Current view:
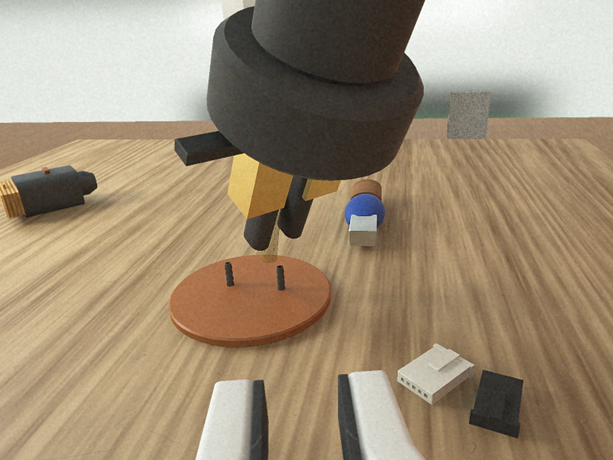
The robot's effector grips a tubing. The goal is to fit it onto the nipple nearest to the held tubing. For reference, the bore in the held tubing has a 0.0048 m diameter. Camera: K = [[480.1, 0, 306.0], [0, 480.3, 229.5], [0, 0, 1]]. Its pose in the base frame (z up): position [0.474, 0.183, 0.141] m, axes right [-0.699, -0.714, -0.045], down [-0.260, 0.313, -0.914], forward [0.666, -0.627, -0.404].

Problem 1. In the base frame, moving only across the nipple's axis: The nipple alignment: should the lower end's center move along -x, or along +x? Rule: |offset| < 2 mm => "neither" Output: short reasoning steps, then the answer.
Move right ≈ 5.7 mm, along [-0.63, -0.78, 0.00]
Move farther from the camera ≈ -2.0 mm, along [0.78, -0.63, 0.00]
x: 5.7 × -0.63 + -2.0 × 0.78 = -5.2 mm
Final answer: -x
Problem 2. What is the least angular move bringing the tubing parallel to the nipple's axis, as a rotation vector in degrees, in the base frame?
[-9, 2, 0]
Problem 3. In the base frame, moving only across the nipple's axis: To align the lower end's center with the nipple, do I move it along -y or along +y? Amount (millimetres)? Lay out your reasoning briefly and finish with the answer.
Move right ≈ 5.7 mm, along [-0.63, -0.78, 0.00]
Move farther from the camera ≈ -2.0 mm, along [0.78, -0.63, 0.00]
y: 5.7 × -0.78 + -2.0 × -0.63 = -3.2 mm
Final answer: 3.2 mm -y
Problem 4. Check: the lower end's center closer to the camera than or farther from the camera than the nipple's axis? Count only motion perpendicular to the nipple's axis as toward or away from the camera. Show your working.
Lower end at x=268, y=260, nipple at x=279, y=266
Gap along the axis ≈ 3.6 mm
Pushed straight on, it lands at x=269, y=265
Its miss has a component of 1.7 px farther from the camera
Scale that way ≈ 0.86 px/mm
Offset = 1.7 / 0.86 = 2.0 mm
Final answer: farther
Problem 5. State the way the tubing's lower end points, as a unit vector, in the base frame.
[0.03, 0.16, -0.99]
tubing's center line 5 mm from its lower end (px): x=269, y=251
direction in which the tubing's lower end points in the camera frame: [-0.09, 0.94, 0.32]
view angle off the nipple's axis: 62°
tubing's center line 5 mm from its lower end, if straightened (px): x=267, y=251
